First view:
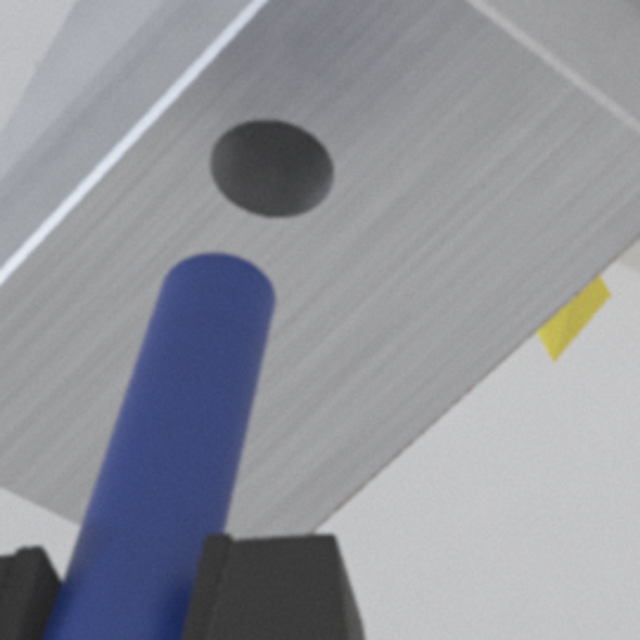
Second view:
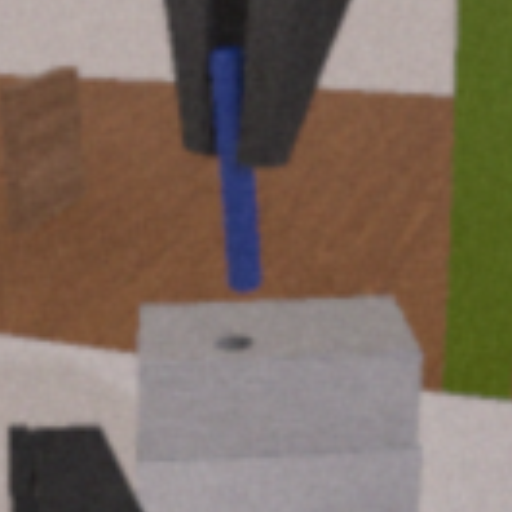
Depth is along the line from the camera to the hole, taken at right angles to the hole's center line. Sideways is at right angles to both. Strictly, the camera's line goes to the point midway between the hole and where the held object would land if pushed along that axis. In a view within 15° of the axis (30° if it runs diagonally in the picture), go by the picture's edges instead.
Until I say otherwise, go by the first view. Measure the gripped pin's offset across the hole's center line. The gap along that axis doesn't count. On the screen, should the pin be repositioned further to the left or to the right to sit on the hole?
It should be repositioned further to the right.
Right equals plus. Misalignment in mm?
-1 mm
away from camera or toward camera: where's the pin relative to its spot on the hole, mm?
away from camera, 3 mm
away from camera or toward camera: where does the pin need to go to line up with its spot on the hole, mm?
toward camera, 3 mm
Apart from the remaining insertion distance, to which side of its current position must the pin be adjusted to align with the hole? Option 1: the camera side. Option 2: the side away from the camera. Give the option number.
1
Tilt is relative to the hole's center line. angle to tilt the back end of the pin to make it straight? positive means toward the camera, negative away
-2.8°
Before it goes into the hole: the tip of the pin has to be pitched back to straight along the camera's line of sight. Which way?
Toward the lens
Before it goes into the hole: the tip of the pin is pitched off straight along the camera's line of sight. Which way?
Away from the lens
